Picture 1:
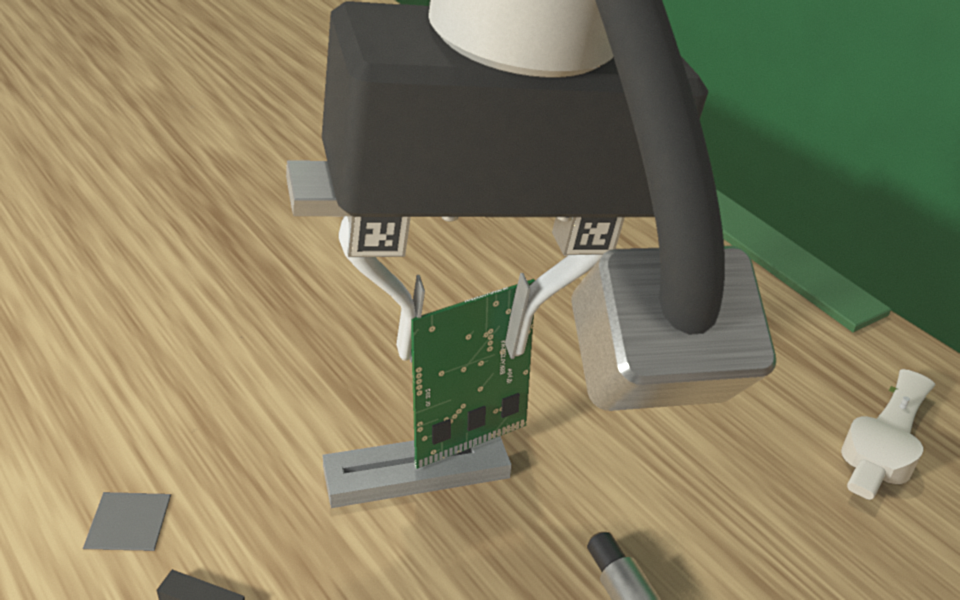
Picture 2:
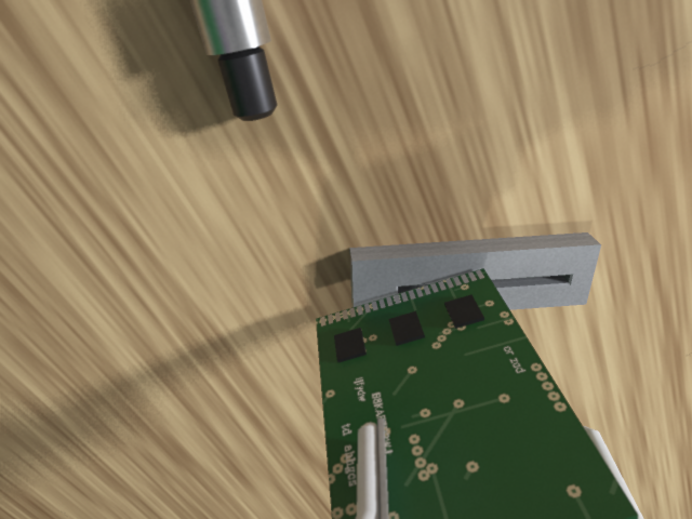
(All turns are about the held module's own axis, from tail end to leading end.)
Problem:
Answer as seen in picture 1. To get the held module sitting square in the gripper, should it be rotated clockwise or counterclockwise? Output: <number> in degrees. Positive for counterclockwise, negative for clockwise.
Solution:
-16

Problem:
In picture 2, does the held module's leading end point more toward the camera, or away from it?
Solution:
Away

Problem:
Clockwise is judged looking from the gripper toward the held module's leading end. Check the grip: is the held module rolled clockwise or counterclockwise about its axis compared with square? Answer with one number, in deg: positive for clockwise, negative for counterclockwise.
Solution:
-16
